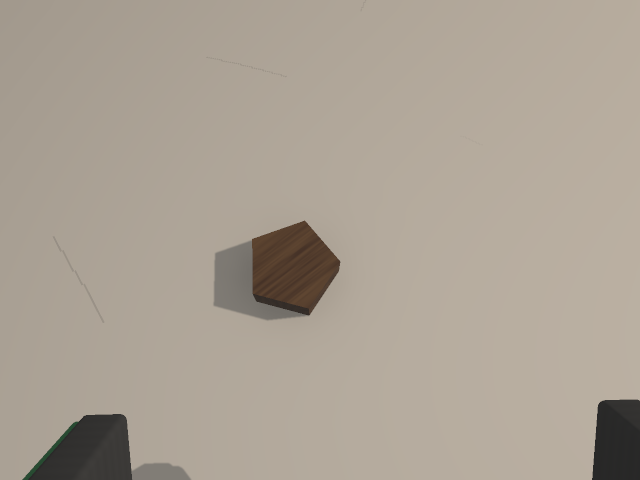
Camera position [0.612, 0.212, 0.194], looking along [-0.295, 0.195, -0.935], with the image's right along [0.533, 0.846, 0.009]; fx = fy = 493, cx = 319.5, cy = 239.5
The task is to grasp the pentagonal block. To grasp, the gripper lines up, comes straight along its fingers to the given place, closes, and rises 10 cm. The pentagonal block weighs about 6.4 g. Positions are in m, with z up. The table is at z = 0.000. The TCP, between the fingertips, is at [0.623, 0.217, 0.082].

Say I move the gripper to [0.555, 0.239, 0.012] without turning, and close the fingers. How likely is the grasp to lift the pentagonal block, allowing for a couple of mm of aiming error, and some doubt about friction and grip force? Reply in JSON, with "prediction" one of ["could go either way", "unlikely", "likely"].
{"prediction": "could go either way"}

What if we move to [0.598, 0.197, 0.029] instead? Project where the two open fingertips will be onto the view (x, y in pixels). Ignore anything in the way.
[100, 418] and [404, 409]

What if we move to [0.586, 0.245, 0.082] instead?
[174, 255] and [571, 245]
